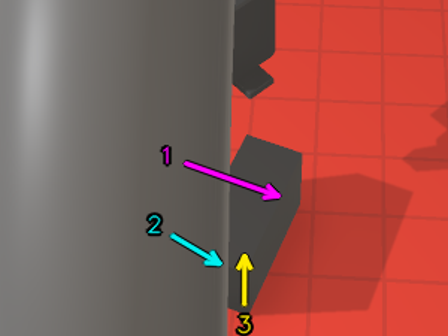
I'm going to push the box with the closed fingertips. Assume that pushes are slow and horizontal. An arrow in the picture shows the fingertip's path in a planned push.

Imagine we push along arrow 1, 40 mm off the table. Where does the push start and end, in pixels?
From (186, 163) to (277, 195)

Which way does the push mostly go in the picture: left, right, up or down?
right

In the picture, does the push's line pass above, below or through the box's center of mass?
Above it

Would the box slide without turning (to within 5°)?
No
